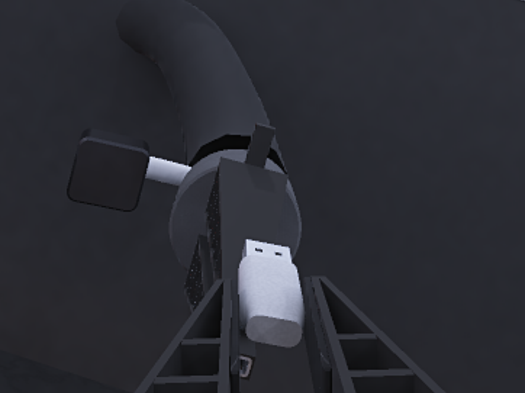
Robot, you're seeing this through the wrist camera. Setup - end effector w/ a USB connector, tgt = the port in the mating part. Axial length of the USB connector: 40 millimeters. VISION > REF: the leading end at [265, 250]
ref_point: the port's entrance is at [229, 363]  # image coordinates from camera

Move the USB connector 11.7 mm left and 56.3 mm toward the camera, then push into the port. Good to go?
No. That move goes the wrong way. Tilt the USB connector's back end 4° toward the camera, pivoting on its leading end. Turn it 3° clockwise, as seen from its back end. Shift the USB connector 11.7 mm left and 56.3 mm away from the camera. Then slide it straight in.
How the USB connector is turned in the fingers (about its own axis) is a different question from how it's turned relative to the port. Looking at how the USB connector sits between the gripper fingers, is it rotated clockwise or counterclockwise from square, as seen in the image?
Clockwise
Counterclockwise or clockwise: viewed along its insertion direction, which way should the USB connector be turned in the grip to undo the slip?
It should be turned counterclockwise in the grip.
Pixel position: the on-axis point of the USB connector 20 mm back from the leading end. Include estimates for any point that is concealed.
[269, 286]
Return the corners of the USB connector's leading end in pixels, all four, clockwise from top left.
[245, 238], [289, 247], [285, 262], [242, 254]
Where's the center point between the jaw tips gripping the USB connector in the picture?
[271, 306]
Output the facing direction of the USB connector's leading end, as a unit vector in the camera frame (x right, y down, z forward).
[-0.03, -0.19, 0.98]
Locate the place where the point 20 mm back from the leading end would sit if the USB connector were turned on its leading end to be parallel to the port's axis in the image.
[269, 280]
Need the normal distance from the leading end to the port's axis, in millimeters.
57.5 mm
